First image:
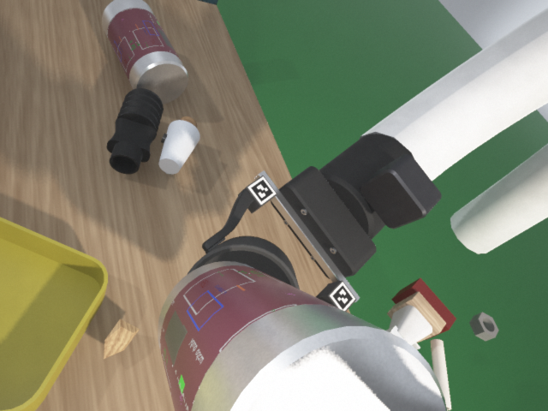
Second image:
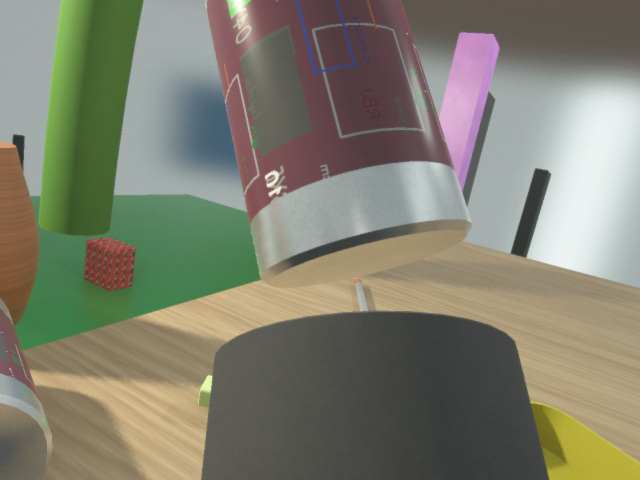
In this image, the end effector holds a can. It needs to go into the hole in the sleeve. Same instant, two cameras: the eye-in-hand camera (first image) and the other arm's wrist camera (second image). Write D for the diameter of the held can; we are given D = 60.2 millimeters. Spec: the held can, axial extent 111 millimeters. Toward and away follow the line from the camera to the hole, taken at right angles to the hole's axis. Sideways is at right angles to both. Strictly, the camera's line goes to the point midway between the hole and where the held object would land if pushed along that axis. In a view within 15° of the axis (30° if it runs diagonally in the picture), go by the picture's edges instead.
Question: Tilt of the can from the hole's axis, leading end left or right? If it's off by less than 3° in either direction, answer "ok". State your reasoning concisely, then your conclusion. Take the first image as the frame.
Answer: Leading end at (222, 323)
50 mm back along its center line: (255, 362)
If it were straight, that would be at (202, 369)
The difference has a component of 47.6 px right
At about 2.83 px/mm, that's 47.6 / 2.83 = 16.8 mm
Its back end leans asin(16.8 / 50) = 20° that way, so its leading end points left
Answer: Left
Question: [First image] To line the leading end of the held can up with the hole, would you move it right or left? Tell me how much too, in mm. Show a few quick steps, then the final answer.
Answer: Leading end at (222, 323), hole at (240, 306)
Gap along the axis ≈ 29.9 mm
Pushed straight in, it lands at (229, 306)
Its miss has a component of 9.8 px left
Scale that way ≈ 1.79 px/mm
Offset = 9.8 / 1.79 = 5.5 mm
Answer: Right, 5.5 mm
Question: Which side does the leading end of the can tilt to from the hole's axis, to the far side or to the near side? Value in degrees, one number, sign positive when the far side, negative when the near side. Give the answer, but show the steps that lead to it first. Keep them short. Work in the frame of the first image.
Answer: Leading end at (222, 323)
50 mm back along its center line: (255, 362)
If it were straight, that would be at (202, 369)
The difference has a component of 20.0 px to the near side
At about 2.82 px/mm, that's 20.0 / 2.82 = 7.1 mm
Its back end leans asin(7.1 / 50) = 8° that way, so its leading end points to the far side
Answer: 8
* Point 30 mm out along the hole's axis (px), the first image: (234, 323)
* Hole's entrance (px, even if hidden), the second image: (362, 364)
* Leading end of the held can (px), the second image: (367, 262)
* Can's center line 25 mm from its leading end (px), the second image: (346, 181)
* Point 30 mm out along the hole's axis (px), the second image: (355, 254)
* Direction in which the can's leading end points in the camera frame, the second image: [0.22, 0.95, -0.22]
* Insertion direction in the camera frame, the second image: [0.01, 0.86, -0.51]
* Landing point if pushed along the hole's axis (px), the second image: (375, 369)
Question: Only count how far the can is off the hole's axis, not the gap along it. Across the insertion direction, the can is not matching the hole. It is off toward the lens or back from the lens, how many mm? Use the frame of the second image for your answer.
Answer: Back from the lens, 5.0 mm.
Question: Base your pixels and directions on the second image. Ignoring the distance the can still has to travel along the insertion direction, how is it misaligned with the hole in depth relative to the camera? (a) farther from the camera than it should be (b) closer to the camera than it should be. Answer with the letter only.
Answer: a
